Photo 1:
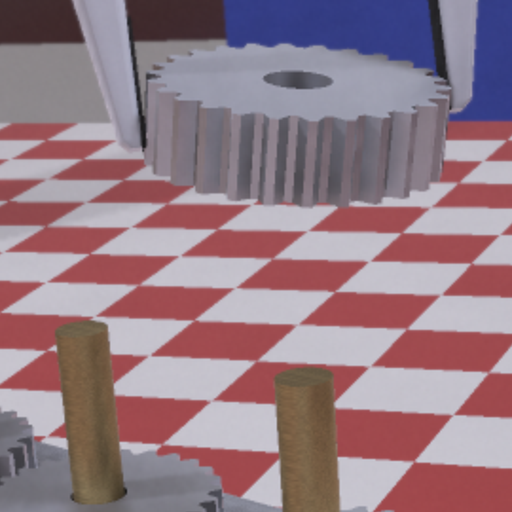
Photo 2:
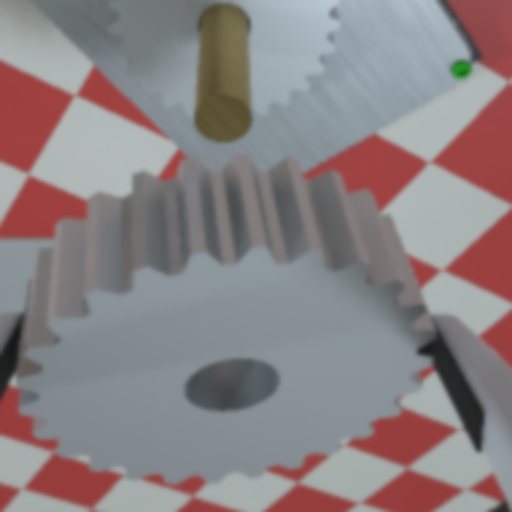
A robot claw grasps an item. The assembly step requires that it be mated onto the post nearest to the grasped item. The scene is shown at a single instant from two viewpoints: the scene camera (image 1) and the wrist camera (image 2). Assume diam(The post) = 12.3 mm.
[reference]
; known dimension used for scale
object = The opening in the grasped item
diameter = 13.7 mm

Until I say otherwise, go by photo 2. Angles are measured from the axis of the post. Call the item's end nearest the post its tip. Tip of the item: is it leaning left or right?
Left.

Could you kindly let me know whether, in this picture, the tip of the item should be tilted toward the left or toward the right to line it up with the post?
The tip should be tilted toward the right.

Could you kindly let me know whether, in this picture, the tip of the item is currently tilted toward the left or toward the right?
The tip is tilted toward the left.

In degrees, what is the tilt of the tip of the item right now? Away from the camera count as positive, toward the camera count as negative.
-4°

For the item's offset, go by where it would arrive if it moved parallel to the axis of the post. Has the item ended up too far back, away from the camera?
Yes

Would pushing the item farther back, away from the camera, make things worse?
Yes

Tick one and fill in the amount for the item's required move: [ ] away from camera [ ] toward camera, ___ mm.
Toward camera, 1.6 mm
